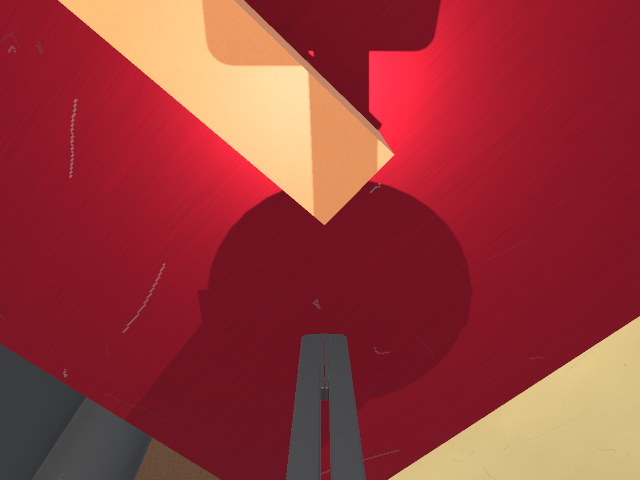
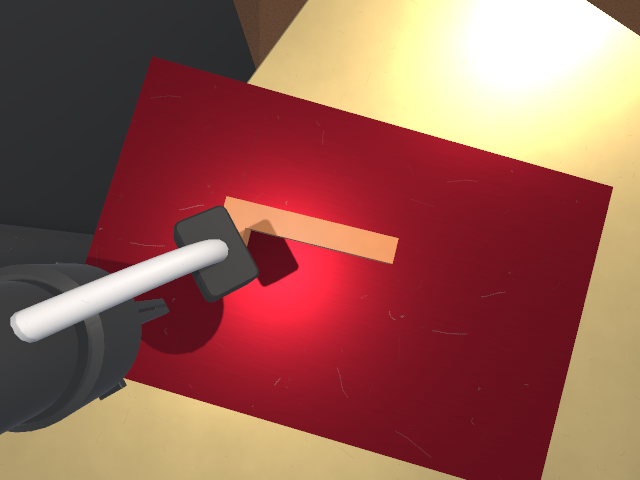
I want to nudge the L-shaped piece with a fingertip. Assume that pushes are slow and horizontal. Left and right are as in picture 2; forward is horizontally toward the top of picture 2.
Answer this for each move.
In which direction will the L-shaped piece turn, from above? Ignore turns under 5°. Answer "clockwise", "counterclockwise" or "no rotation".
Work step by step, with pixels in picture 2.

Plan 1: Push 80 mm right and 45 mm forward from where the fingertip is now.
Center of mass: (288, 237)
Path: (164, 306) to (250, 258)
Looking along the push, its line passes 1 mm left of the center of mass.
That leaves almost no lever to turn it.
Answer: no rotation
